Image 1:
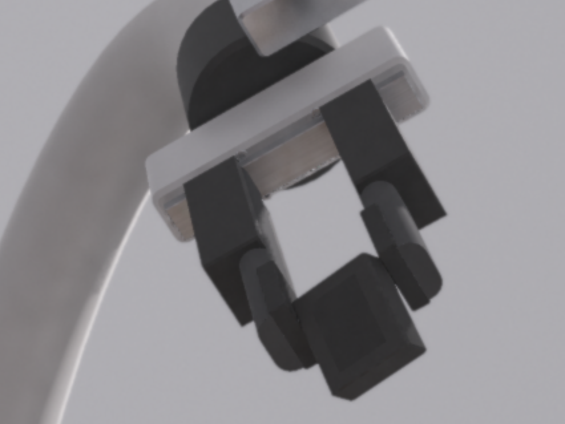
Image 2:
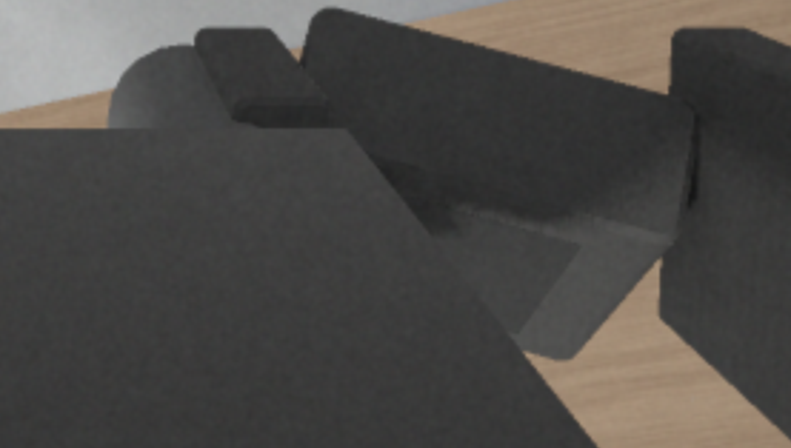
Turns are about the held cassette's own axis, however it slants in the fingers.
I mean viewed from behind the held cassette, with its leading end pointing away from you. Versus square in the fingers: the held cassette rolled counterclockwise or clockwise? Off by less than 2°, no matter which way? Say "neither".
Clockwise
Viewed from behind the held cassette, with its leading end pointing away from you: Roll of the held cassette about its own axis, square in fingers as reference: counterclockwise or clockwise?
Clockwise
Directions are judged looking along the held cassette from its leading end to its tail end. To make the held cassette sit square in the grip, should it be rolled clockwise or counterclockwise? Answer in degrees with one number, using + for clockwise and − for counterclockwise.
18
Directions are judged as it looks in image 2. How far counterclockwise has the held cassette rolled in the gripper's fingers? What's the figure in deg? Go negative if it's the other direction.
-18
